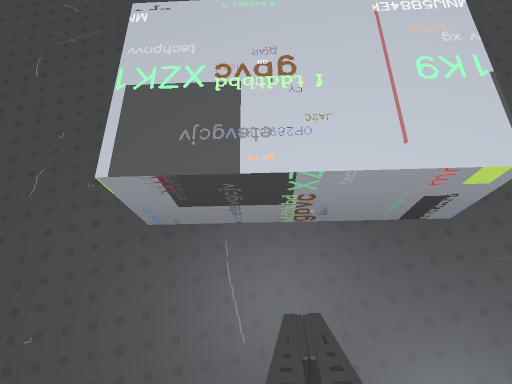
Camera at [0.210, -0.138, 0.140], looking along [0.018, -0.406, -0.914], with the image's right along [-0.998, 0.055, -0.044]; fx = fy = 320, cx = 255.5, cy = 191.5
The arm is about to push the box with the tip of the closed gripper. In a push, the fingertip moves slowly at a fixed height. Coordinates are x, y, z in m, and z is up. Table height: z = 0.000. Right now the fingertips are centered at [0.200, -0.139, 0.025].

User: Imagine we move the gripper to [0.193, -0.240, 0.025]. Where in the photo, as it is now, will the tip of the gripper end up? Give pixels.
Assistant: [292, 86]

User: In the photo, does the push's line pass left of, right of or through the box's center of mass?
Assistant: Through it

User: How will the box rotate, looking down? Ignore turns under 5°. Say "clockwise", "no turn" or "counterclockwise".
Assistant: no turn
